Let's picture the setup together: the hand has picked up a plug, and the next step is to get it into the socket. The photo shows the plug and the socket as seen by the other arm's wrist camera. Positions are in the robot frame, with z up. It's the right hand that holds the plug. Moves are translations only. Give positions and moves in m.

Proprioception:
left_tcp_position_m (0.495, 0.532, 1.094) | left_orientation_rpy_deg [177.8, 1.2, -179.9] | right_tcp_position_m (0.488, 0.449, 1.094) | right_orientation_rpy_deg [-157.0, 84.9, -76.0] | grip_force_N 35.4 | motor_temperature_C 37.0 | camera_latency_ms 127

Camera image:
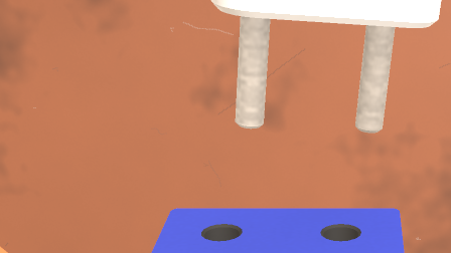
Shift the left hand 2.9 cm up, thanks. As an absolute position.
(0.495, 0.532, 1.123)
